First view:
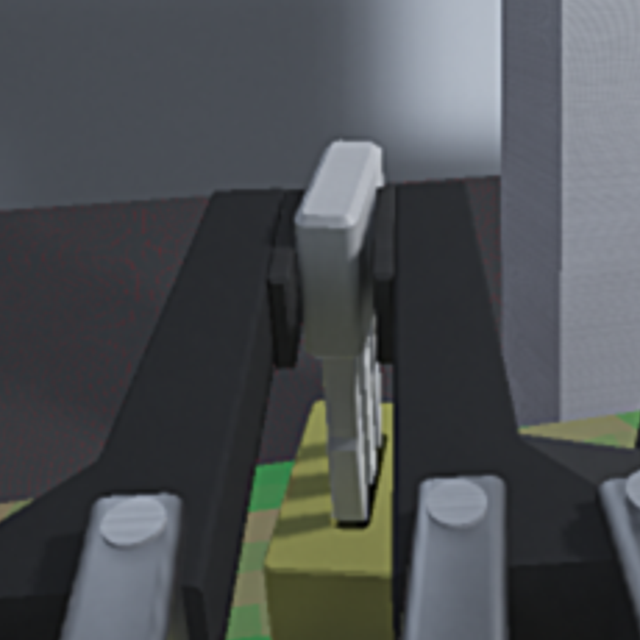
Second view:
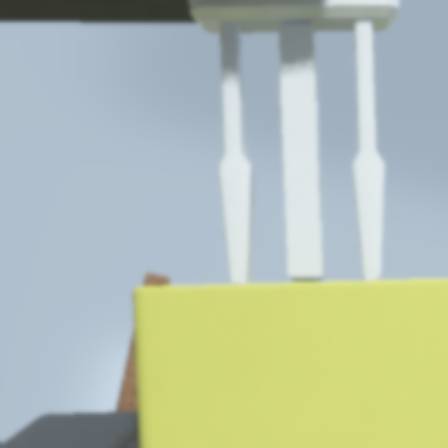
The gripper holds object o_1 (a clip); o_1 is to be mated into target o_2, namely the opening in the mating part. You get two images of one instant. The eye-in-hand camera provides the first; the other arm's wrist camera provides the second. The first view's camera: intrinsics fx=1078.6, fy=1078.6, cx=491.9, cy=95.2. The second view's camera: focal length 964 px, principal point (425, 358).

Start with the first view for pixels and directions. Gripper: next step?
It's lined up and straight, so slide it straight in.

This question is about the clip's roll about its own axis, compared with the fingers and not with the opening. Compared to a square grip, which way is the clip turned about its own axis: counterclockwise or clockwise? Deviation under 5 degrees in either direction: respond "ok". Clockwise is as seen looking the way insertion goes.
Clockwise
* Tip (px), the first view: (358, 477)
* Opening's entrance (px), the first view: (359, 478)
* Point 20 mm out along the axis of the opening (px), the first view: (352, 356)
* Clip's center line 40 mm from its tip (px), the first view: (342, 220)
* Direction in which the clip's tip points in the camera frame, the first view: [0.00, 0.92, 0.39]
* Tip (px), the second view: (306, 281)
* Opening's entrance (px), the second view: (307, 283)
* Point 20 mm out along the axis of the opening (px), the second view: (300, 92)
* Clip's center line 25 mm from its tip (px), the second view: (297, 43)
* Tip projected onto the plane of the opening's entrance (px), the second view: (306, 283)
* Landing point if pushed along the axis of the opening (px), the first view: (358, 478)
